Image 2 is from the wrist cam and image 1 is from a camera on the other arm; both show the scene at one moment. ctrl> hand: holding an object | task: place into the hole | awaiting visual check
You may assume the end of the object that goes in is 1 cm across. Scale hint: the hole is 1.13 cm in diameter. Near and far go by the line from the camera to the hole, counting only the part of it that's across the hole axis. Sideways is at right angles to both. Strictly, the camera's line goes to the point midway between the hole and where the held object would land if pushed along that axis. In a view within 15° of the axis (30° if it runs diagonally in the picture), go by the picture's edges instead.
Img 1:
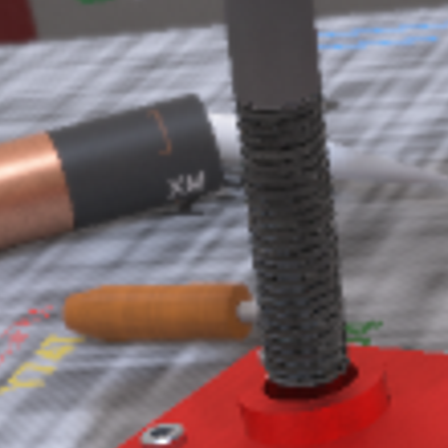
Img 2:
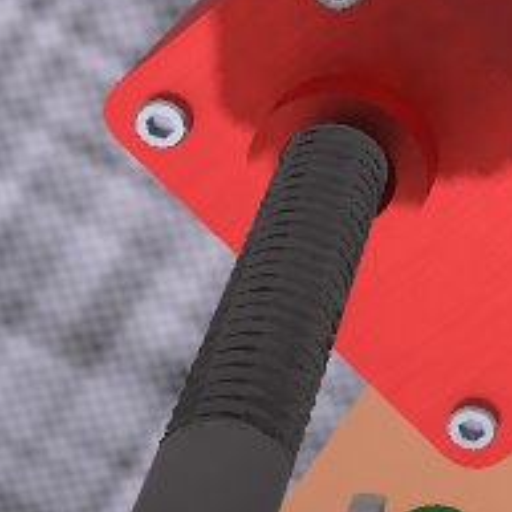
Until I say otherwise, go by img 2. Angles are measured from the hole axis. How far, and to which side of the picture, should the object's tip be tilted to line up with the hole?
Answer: 7.2° to the right
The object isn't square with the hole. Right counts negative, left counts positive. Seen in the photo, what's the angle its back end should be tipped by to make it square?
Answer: 7.2°
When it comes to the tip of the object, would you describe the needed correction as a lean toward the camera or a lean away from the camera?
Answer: Away
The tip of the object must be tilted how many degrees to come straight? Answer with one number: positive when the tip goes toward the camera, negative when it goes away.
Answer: -5.9°
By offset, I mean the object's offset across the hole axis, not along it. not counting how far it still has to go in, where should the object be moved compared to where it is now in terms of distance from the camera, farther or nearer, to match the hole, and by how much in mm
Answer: farther, 1.7 mm
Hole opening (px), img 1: (310, 380)
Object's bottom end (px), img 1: (307, 367)
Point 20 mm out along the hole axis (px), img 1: (277, 219)
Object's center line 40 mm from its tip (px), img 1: (273, 50)
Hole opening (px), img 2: (336, 175)
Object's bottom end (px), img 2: (335, 163)
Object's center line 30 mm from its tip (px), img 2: (243, 413)
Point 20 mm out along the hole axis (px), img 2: (262, 300)
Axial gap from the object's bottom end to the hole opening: 0.9 mm
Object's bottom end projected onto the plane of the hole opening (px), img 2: (338, 158)
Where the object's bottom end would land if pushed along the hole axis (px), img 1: (308, 374)
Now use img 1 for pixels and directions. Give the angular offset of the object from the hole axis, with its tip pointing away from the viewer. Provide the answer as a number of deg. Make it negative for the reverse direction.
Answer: 8.0
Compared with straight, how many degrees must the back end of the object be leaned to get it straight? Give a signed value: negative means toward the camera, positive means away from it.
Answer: +8.0°
